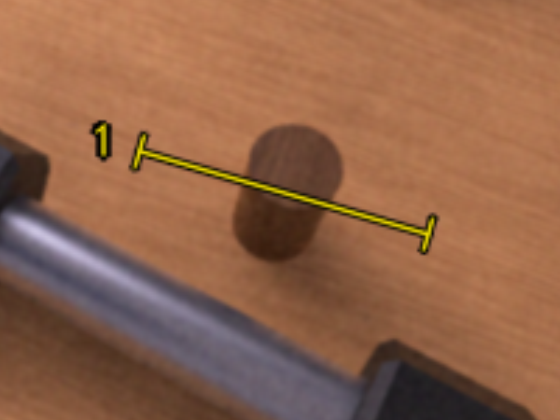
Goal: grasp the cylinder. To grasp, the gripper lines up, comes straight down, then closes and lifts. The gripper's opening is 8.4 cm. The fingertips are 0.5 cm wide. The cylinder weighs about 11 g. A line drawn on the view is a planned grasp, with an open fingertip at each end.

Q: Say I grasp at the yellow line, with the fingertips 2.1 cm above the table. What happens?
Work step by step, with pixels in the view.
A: Open fingertips: [139, 151] and [428, 234]
Way in: clear.
The fingers overlap it by 1.8 cm from their tips.
Width at the pads: 2.4 cm
Once gripped, the pads press on it head-on.
Weight: about 11 g
Center of mass: [283, 196], 0.1 cm horizontally from the middle of where it's gripped
The pads can hold that.
Answer: It's held firmly, and lifts cleanly.
